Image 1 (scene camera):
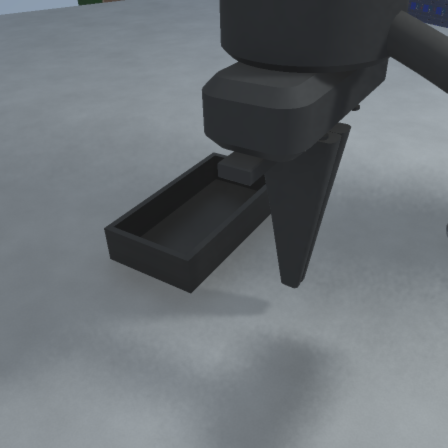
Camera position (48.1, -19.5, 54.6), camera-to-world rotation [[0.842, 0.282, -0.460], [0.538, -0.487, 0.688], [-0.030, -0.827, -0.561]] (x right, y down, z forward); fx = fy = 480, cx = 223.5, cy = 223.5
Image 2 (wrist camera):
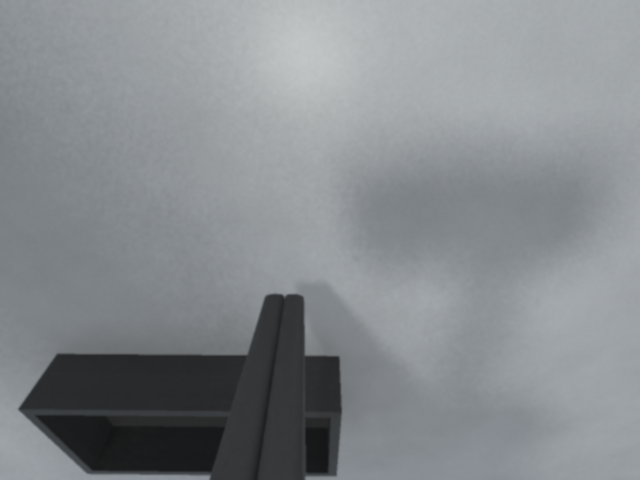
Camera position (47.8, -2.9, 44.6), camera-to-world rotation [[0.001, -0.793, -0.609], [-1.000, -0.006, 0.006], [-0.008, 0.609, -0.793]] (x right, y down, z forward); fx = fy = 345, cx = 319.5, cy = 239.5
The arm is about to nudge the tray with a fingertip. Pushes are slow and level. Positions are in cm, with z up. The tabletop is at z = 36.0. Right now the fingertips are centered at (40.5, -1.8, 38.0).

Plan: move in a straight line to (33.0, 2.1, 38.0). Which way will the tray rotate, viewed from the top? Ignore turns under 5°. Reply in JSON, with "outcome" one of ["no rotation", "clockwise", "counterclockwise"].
{"outcome": "no rotation"}
